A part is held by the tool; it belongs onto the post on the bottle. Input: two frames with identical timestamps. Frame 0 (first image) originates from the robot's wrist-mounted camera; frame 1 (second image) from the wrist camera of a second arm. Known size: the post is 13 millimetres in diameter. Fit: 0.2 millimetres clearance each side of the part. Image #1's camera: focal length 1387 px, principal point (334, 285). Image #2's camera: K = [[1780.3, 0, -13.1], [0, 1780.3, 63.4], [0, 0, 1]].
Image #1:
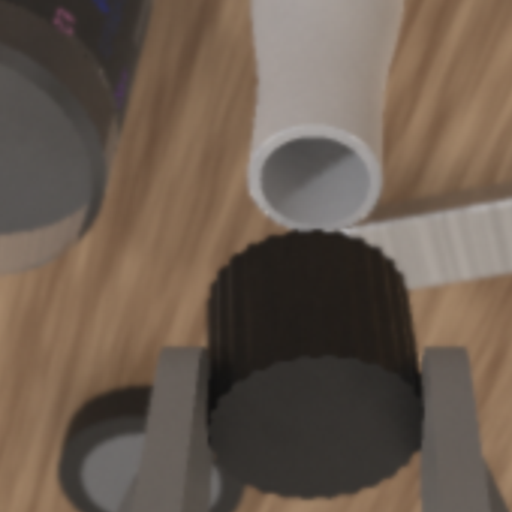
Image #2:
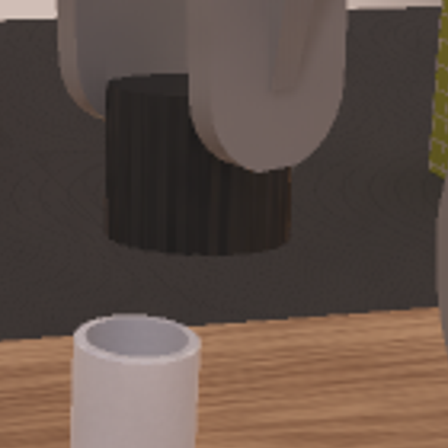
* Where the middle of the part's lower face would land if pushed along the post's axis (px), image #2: (192, 326)

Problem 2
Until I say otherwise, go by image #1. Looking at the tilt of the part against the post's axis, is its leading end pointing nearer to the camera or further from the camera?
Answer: Nearer

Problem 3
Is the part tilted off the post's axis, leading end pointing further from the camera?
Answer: No
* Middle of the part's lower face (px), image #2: (196, 235)
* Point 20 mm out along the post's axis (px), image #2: (144, 149)
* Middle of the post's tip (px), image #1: (315, 182)
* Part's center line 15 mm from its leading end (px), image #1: (317, 425)

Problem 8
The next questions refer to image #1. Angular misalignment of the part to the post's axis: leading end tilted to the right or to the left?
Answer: Left

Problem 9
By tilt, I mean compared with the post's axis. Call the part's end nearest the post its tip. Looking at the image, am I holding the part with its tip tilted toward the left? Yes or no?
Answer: Yes
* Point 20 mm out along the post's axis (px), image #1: (305, 322)
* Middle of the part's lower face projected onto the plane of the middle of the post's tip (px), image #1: (312, 237)

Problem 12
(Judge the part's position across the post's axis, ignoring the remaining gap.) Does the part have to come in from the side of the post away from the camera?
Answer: Yes

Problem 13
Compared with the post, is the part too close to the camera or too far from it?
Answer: Too far
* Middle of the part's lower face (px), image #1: (307, 304)
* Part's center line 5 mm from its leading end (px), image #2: (197, 187)
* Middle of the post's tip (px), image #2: (137, 337)

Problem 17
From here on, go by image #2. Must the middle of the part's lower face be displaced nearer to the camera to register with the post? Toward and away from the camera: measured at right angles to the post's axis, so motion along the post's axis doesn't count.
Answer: Yes

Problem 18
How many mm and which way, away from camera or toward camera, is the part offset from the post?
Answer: 4.0 mm away from the camera.

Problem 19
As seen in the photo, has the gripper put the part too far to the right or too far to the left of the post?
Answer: It has put it too far to the right.
